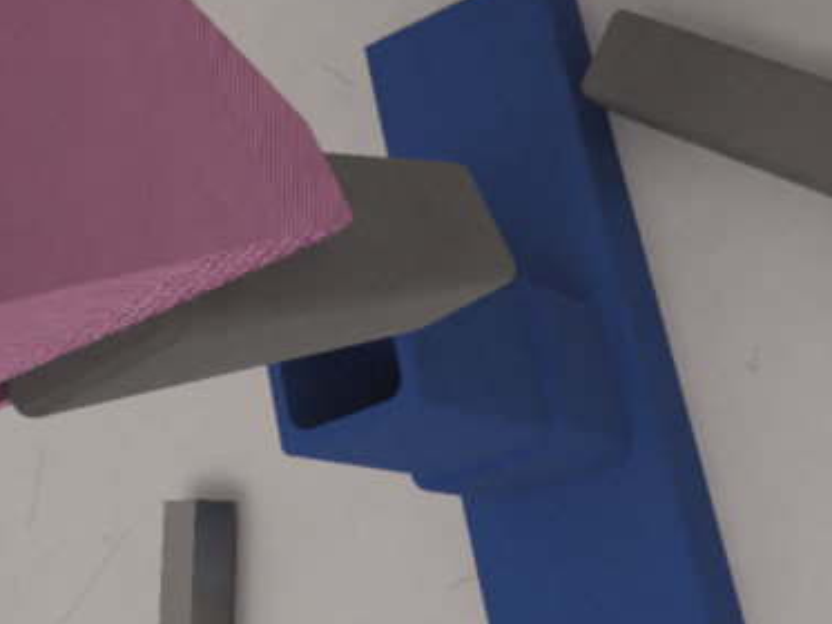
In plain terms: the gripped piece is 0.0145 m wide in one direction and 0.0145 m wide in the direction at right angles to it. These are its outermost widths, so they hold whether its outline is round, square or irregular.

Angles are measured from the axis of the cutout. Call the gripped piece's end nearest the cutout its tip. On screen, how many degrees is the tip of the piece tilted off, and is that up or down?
9.1°, up
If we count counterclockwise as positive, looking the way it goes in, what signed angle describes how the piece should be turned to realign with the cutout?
-7.6°
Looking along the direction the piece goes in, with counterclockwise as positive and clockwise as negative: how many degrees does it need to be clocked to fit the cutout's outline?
-7.6°
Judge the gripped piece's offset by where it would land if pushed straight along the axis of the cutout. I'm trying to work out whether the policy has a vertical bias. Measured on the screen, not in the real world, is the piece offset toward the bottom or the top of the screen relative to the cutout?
Top
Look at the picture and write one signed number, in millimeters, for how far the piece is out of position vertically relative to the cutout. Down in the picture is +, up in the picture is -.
-14.9 mm
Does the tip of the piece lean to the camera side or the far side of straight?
It leans to the far side, by 16.1°.
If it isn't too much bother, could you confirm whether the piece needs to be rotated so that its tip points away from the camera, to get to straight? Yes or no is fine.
No
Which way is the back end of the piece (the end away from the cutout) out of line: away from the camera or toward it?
Toward it
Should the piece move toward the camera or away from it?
away
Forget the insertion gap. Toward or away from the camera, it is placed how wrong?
Too much toward the camera
